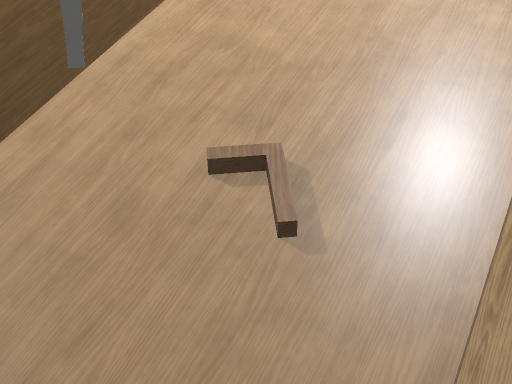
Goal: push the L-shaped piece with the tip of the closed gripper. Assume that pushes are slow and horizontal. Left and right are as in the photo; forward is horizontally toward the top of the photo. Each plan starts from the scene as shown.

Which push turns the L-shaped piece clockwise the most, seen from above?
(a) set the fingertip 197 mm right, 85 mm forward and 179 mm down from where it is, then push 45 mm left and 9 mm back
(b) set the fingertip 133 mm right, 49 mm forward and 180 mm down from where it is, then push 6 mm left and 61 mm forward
(b)

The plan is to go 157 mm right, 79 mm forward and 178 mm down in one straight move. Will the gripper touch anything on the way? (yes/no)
yes

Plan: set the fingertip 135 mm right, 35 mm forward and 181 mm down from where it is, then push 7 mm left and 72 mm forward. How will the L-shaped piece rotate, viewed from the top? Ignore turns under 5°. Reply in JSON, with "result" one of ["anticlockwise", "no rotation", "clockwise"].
{"result": "clockwise"}

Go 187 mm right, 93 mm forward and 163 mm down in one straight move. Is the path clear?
Yes

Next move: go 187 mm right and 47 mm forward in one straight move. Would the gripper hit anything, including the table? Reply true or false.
false

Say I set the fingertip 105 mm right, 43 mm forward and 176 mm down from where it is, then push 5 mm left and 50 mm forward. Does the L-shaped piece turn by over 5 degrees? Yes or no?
Yes

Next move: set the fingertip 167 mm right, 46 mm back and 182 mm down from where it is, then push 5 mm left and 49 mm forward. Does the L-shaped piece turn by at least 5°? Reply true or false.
false

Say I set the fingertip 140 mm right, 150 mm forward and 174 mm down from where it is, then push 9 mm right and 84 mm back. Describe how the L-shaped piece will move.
It slides along with almost no turn.
